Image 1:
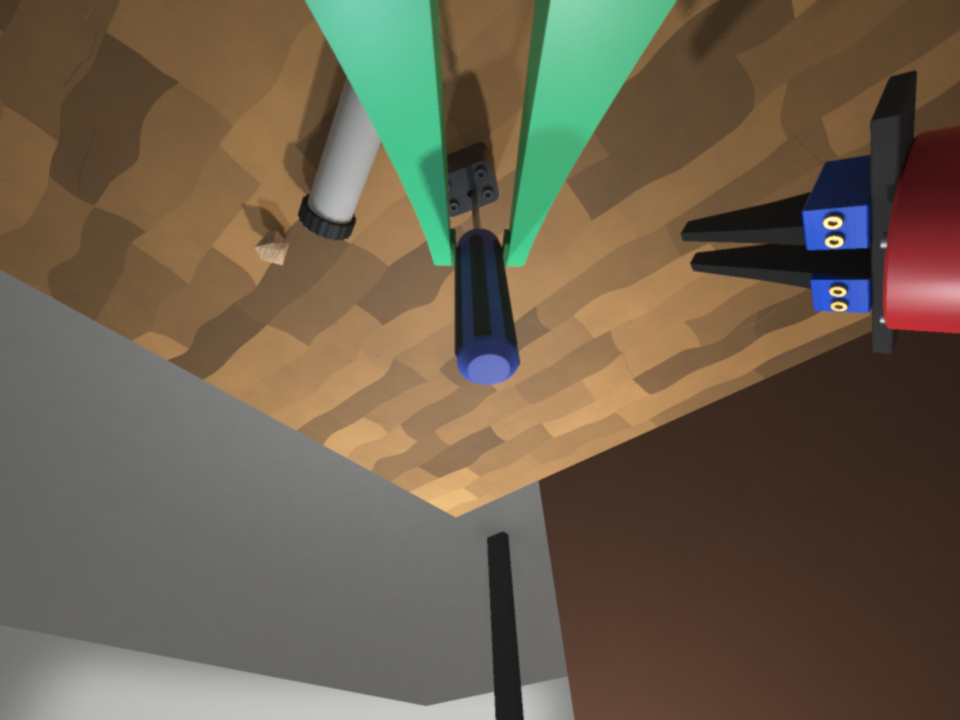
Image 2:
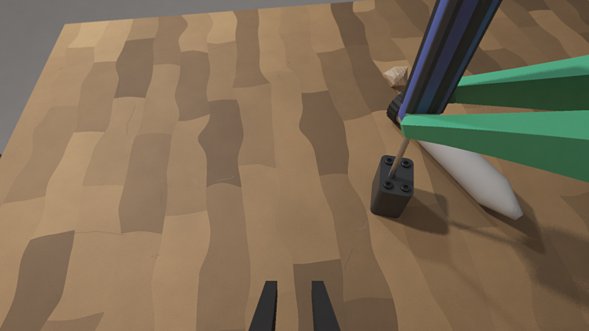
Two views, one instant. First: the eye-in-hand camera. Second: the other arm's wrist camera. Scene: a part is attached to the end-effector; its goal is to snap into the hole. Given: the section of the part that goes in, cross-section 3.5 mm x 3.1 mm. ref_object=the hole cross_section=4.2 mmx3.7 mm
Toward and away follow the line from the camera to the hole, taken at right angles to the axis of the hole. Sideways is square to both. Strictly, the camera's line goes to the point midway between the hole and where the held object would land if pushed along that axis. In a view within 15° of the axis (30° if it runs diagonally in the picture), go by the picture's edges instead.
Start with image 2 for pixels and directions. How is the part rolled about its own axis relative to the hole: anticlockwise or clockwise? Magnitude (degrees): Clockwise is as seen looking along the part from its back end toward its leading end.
Hard to tell from this view: somewhere between 36 degrees clockwise and 2 degrees clockwise. A closer look or another angle would help.
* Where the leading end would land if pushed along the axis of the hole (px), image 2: (390, 176)
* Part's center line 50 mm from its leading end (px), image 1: (478, 242)
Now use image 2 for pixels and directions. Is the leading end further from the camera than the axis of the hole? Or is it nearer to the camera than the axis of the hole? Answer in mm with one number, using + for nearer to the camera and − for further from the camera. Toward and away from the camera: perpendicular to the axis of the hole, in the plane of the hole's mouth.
+2
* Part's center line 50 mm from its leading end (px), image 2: (413, 123)
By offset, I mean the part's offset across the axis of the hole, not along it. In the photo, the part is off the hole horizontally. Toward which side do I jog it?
The right side
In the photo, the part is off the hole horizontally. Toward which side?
The left side
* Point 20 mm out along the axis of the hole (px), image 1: (471, 210)
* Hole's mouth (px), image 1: (470, 193)
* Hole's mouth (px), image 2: (393, 175)
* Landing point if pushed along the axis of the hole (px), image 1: (474, 195)
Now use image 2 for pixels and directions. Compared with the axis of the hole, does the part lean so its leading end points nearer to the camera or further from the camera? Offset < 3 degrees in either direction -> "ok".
ok
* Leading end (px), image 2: (390, 176)
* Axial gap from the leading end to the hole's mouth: 0 mm
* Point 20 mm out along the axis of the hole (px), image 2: (401, 156)
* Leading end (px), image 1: (474, 195)
